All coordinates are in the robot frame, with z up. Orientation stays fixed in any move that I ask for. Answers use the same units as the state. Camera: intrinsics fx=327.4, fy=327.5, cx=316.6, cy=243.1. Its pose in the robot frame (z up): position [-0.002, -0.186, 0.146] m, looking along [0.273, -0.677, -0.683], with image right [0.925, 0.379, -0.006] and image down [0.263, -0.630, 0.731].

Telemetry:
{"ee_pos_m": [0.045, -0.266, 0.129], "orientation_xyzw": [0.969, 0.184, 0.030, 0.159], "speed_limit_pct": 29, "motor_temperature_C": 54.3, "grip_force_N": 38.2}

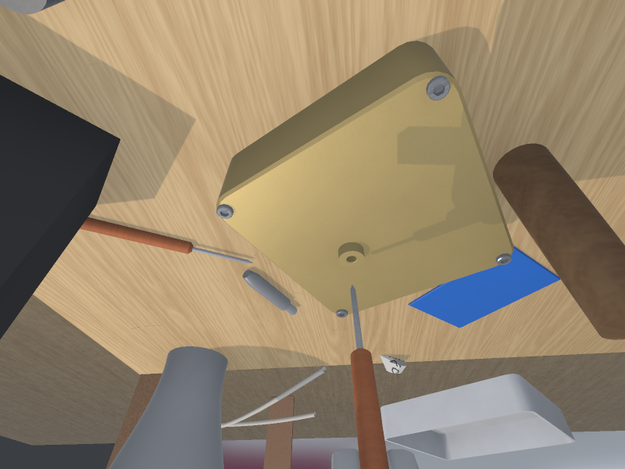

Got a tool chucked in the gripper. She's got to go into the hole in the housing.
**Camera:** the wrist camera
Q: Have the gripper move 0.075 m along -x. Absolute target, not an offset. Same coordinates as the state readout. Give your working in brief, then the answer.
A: Now at [0.045, -0.266, 0.129]
Move by [-0.075, 0.000, 0.000]
x: 0.045 - 0.075 = -0.030
y: -0.266 + 0.000 = -0.266
z: 0.129 + 0.000 = 0.129
Final answer: [-0.030, -0.266, 0.129]

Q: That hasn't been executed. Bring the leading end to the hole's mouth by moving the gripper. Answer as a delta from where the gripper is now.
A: [-0.001, 0.002, -0.011]

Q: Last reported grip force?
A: 38.2 N
